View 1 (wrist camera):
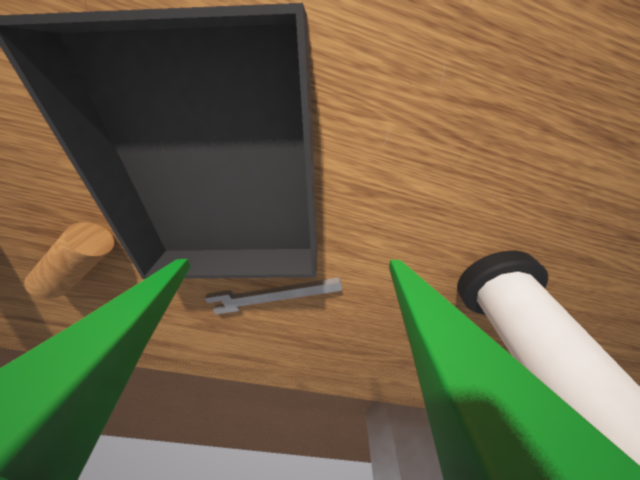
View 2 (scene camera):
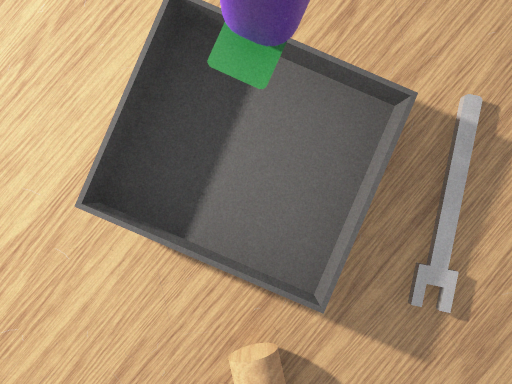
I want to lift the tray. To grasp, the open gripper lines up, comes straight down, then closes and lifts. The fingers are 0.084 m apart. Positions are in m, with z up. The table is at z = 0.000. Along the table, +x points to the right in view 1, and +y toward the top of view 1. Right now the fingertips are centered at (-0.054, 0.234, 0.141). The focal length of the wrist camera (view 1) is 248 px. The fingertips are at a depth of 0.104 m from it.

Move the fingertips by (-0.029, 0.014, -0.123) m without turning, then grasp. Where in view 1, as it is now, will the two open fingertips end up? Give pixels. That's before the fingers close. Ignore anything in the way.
(216, 147) and (322, 146)

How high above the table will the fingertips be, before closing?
0.018 m

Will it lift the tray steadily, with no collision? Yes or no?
Yes
